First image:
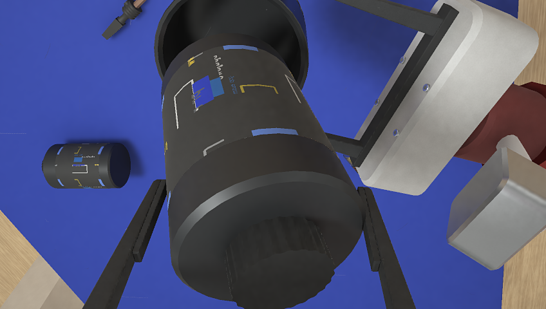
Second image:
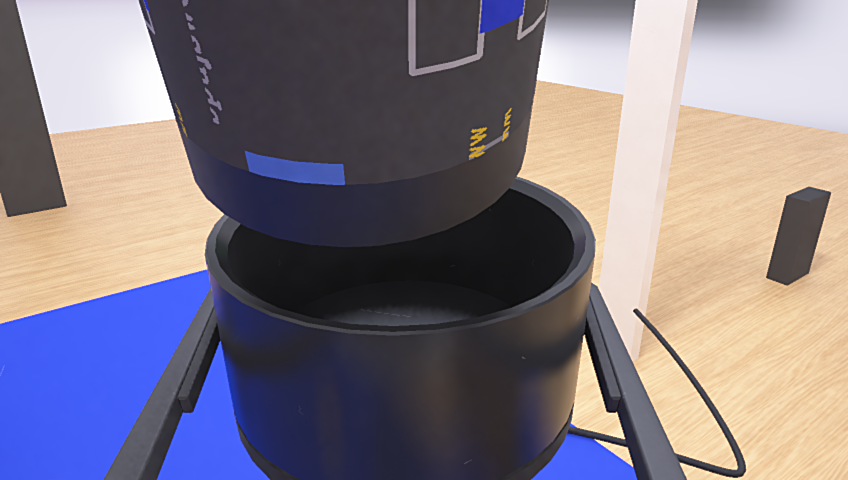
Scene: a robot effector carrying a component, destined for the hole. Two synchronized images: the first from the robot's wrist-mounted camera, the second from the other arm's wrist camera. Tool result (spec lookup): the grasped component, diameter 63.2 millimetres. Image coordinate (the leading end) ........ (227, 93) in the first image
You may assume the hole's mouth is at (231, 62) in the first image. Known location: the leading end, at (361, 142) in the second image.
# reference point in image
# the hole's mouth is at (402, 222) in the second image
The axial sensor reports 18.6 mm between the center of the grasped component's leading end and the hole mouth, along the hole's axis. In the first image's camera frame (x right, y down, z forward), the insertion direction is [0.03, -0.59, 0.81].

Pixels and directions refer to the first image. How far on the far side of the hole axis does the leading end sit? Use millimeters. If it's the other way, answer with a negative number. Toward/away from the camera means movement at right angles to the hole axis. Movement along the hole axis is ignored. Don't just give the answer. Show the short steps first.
The first image: leading end at (227, 93), hole at (231, 62)
The second image: leading end at (361, 142), hole at (402, 222)
Let g be the gap along the axis, d the offset away from the first image's camera, and s the offset to the right in the first image
s ≈ 2.3 mm
In the first image it looks 14.5 mm out along the axis: 0.41 g + 0.91 d - 0.01 s = 14.5
In the second image it looks 15.9 mm out along the axis: 0.91 g - 0.42 s = 15.9
Solving: g = 18.5 mm, d = 7.6 mm
So: 7.6
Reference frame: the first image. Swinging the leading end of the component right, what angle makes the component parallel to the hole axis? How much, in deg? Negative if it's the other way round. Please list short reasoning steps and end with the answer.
Leading end at (227, 93)
50 mm back along its center line: (247, 158)
If it were straight, that would be at (211, 152)
The difference has a component of 36.3 px right
At about 2.56 px/mm, that's 36.3 / 2.56 = 14.2 mm
Its tail end leans asin(14.2 / 50) = 16° that way, so its leading end points left
So: 16
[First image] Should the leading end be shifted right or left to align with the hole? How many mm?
2.3 mm left
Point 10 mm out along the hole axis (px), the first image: (229, 70)
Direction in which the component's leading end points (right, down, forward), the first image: [-0.24, -0.64, 0.73]
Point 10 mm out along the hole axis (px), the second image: (401, 178)
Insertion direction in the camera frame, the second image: [0.00, 0.89, 0.45]
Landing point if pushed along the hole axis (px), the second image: (365, 228)
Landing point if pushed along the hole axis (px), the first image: (232, 76)
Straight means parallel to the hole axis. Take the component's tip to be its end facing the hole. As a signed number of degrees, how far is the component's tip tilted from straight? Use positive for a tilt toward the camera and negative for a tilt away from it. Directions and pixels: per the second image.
-16°
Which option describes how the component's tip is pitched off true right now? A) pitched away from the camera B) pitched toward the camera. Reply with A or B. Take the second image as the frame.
A
